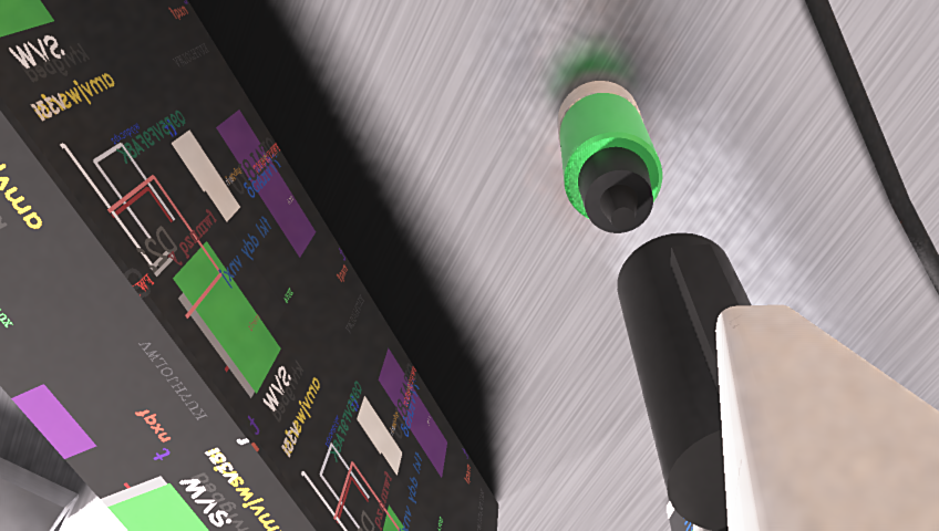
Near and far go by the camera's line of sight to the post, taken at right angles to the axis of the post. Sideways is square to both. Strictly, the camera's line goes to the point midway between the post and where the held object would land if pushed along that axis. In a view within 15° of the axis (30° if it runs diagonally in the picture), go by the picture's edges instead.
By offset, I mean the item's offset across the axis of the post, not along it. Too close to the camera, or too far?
Too far.
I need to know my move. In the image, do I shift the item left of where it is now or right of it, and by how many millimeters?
Left of it, 3.6 mm
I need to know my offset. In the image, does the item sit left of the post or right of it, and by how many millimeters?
Right of it, 3.6 mm
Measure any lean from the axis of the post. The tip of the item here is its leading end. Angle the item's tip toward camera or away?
away
